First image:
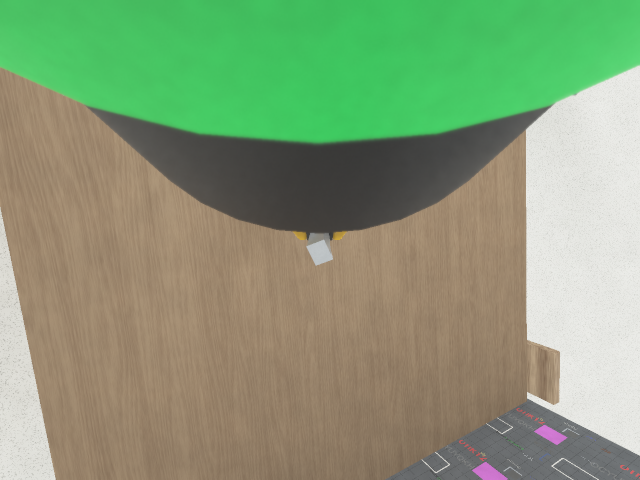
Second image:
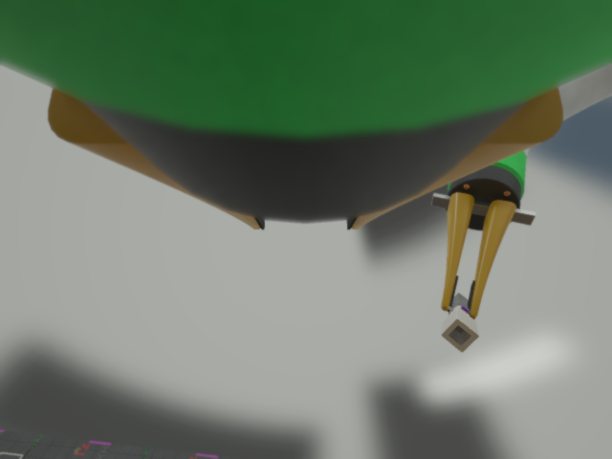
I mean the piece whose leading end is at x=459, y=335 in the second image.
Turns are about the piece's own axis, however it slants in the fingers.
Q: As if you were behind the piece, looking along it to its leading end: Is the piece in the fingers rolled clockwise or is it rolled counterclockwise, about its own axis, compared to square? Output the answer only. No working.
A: Counterclockwise
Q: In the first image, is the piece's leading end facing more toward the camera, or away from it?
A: Away
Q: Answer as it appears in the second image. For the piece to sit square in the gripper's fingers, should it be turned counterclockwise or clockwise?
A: Counterclockwise
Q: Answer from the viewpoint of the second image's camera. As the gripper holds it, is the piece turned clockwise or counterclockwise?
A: Clockwise
